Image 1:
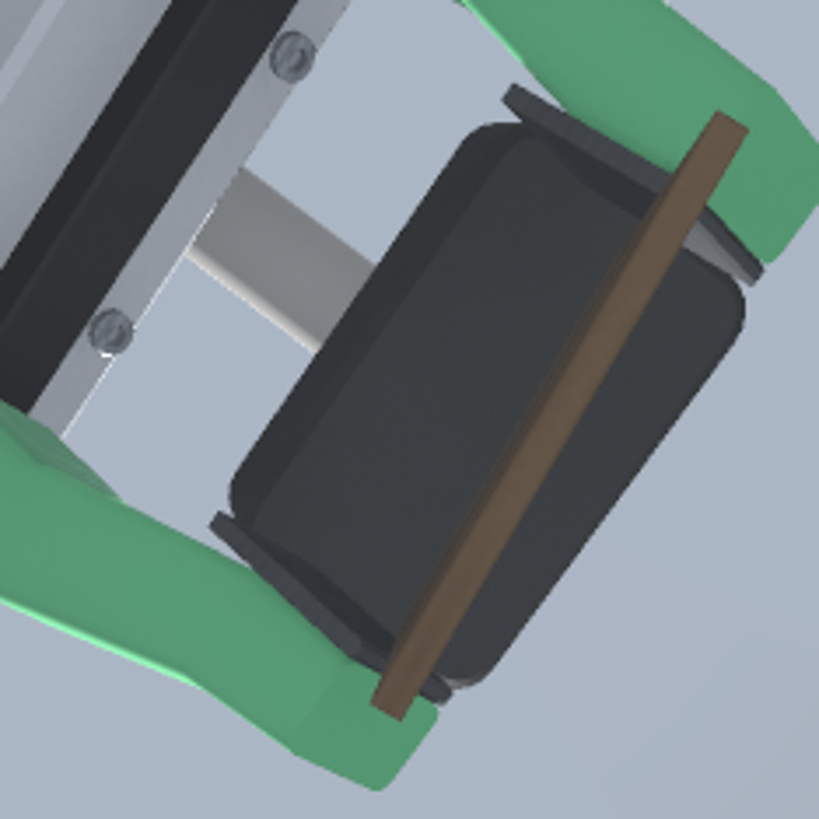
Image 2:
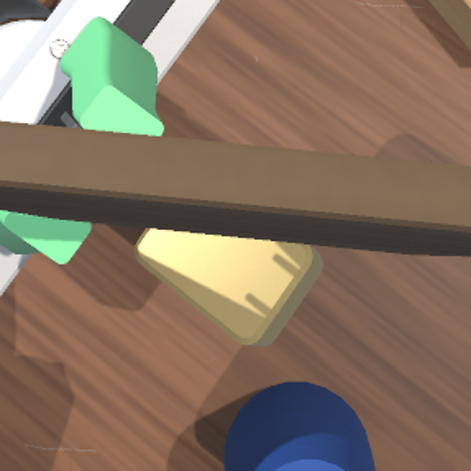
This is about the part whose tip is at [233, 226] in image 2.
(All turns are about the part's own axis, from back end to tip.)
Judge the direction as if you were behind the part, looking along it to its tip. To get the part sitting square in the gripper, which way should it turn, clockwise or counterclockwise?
Counterclockwise
